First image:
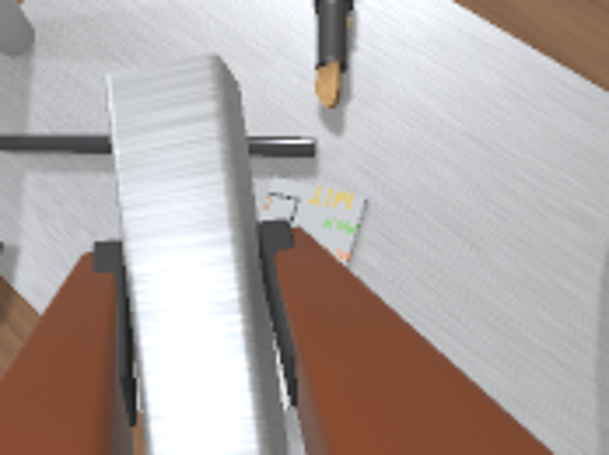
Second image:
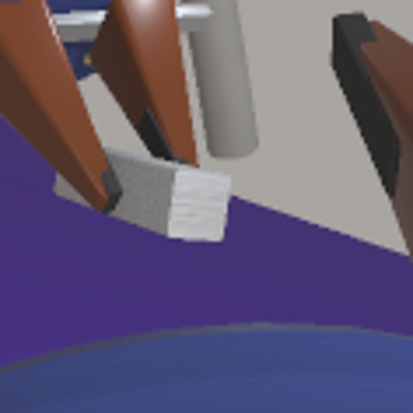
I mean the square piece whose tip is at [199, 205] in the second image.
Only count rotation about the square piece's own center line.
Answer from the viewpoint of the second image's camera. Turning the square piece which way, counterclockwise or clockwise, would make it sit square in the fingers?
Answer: Counterclockwise
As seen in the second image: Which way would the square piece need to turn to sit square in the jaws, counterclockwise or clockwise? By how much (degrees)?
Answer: Counterclockwise, 13.7°
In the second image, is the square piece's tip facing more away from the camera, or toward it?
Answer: Toward
